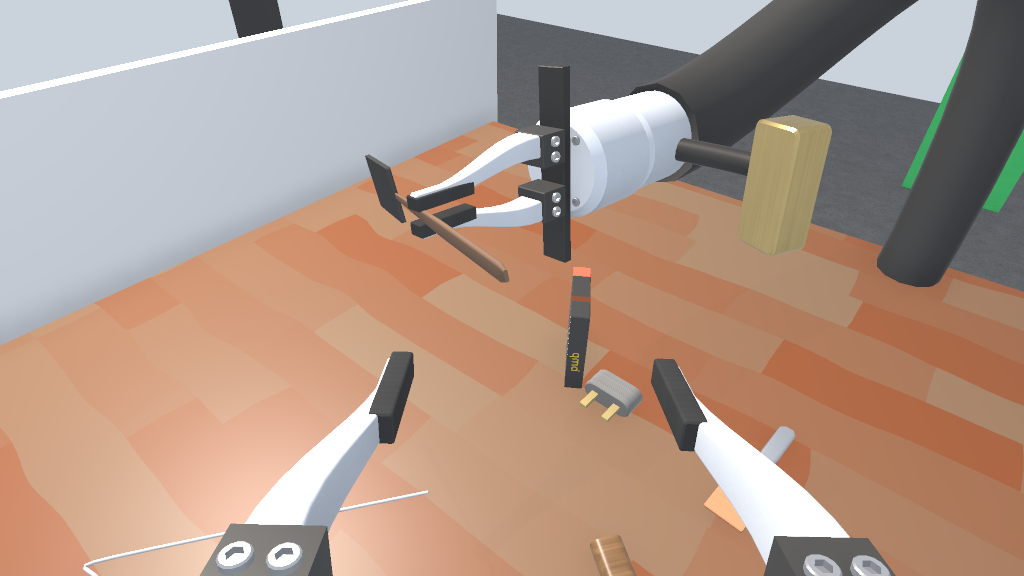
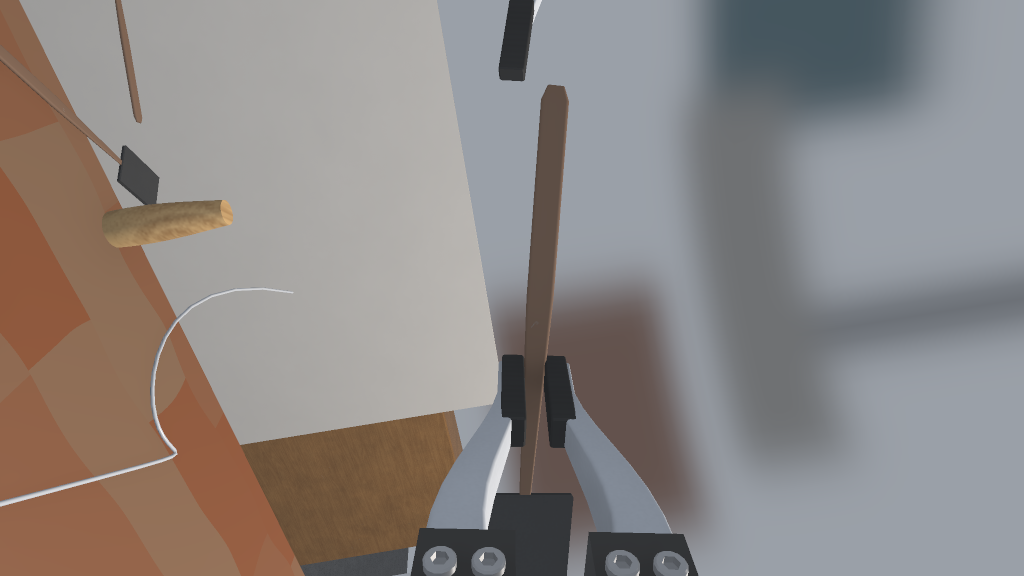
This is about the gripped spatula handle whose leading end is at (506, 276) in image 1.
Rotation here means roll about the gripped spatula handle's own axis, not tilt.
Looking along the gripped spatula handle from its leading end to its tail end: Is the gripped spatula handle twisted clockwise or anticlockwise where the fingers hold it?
Anticlockwise
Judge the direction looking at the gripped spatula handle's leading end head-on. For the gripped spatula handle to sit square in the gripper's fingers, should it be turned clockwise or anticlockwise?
Clockwise
